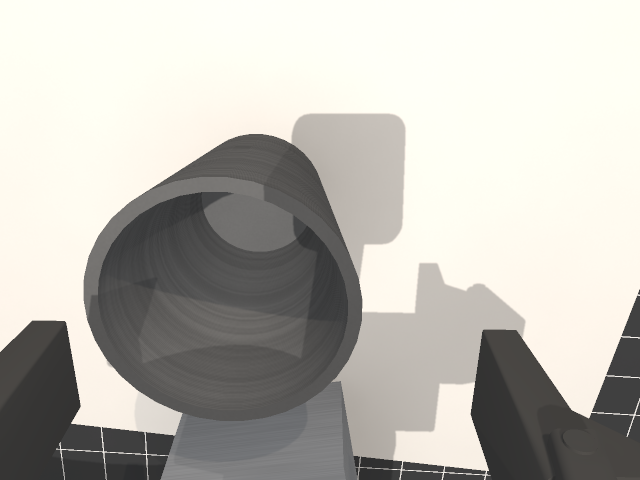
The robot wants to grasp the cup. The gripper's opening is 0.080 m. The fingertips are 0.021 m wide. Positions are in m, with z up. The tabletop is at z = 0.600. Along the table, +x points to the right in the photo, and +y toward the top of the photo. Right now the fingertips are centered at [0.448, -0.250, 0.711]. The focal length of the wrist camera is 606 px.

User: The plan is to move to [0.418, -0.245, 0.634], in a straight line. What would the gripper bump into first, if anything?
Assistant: The cup
